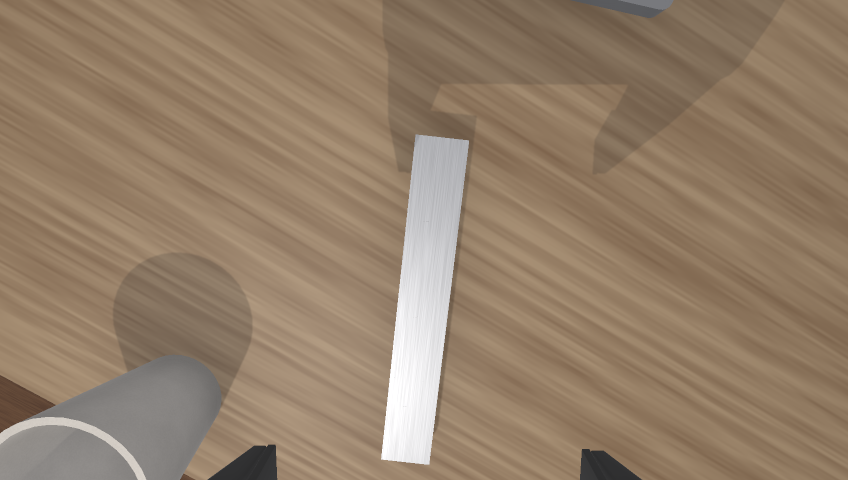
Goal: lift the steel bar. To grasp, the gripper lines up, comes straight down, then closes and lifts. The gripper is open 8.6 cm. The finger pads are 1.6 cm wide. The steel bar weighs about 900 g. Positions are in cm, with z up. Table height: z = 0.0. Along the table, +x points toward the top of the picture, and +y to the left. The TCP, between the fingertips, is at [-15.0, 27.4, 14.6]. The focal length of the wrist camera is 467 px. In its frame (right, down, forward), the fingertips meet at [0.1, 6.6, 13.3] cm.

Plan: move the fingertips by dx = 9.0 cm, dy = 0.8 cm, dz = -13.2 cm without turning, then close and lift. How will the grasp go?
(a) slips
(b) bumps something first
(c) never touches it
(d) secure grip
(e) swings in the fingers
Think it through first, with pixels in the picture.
Open fingertips: [334, 158] and [496, 159]
Their height above the table: 1.5 cm
Way in: clear.
The fingers overlap it by 0.8 cm from their tips.
Width at the pads: 2.7 cm
Once gripped, the pads press on it head-on.
Weight: about 900 g
Center of mass: [423, 302], 8.1 cm horizontally from the middle of where it's gripped
That's more twist than the pads can resist.
Answer: e

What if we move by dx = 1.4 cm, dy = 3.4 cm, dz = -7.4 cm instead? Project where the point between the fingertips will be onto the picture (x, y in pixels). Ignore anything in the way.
[351, 332]

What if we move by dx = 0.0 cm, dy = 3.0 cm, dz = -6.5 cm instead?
[356, 372]

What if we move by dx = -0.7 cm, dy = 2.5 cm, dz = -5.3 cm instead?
[365, 401]

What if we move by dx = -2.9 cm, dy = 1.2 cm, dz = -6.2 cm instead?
[399, 440]

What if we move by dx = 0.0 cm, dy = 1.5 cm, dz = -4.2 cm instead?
[387, 398]

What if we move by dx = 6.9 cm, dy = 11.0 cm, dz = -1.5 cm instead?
[57, 223]

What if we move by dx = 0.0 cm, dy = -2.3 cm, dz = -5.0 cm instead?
[488, 389]

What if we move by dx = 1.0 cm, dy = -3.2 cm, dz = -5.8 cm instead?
[508, 357]
